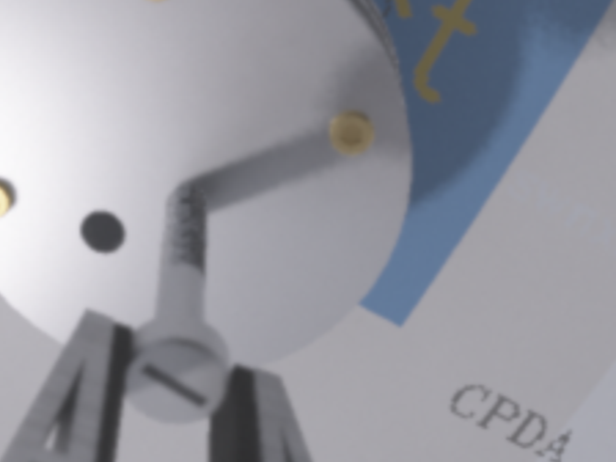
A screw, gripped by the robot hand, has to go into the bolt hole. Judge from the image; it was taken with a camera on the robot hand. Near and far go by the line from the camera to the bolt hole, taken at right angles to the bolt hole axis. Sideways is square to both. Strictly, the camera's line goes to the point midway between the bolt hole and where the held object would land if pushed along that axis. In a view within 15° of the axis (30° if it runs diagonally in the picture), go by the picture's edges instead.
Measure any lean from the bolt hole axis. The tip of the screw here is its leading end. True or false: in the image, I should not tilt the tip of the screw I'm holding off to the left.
True
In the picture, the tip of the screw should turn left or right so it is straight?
right
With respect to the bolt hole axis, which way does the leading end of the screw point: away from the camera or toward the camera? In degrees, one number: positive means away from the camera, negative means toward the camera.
0
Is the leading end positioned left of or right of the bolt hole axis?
Right
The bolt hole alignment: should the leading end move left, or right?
Left
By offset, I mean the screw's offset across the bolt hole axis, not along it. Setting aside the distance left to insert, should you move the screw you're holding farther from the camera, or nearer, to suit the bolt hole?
Farther
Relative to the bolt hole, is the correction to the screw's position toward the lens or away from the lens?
Away from the lens
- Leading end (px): (187, 202)
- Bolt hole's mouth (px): (102, 232)
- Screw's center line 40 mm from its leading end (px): (176, 367)
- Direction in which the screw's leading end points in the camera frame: [0.01, -0.35, 0.94]
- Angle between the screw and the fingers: 0°
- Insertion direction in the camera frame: [0.15, -0.27, 0.95]
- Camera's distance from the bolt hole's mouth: 14.7 cm
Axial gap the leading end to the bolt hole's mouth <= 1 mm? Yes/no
Yes
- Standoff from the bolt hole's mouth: 1 mm
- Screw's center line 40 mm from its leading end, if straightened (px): (123, 339)
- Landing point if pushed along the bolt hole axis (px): (187, 201)
